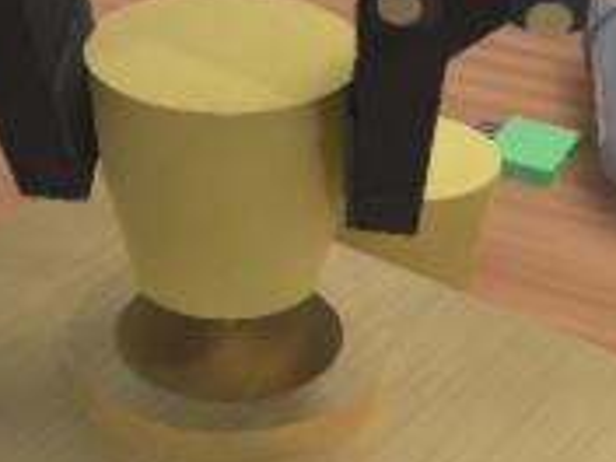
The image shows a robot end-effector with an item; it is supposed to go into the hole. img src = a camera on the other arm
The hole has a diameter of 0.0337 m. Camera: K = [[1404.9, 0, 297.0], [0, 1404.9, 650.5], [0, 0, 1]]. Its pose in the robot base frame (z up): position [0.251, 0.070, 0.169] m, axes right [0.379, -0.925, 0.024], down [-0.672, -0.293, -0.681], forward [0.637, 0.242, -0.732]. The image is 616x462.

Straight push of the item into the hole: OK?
Yes. It's lined up and straight, so slide it straight in.

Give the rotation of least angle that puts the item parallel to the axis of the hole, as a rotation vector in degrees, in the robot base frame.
[0, 0, 0]

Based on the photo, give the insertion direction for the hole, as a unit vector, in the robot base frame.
[0.00, 0.00, -1.00]

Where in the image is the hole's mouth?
(228, 331)

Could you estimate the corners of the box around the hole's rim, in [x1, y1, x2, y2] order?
[113, 268, 343, 401]

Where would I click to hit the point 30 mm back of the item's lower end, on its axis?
(224, 51)

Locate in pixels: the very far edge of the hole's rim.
(228, 268)

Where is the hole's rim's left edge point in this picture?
(113, 332)

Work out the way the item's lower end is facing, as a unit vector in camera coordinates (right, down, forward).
[-0.03, 0.68, 0.73]

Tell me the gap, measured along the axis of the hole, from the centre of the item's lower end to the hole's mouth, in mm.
11.4 mm

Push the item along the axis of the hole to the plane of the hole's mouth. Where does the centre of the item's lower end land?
(228, 332)

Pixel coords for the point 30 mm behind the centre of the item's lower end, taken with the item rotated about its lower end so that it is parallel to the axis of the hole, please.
(224, 51)

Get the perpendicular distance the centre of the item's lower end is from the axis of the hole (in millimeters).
0.2 mm
